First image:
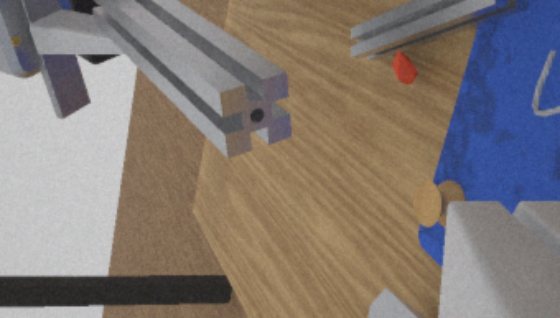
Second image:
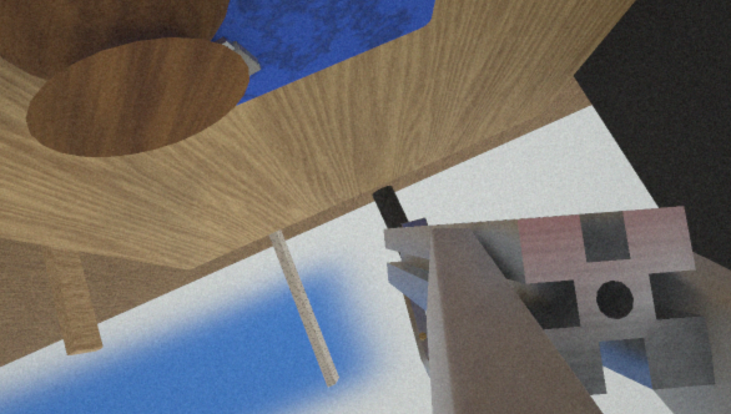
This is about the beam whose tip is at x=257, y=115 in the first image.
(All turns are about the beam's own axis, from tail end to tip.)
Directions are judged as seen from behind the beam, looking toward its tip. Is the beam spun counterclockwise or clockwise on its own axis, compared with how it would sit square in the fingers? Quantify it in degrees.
Counterclockwise, 4.5°
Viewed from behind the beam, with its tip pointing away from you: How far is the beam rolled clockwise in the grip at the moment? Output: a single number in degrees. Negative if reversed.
-4.5
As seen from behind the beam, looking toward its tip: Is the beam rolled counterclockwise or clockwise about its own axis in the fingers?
Counterclockwise
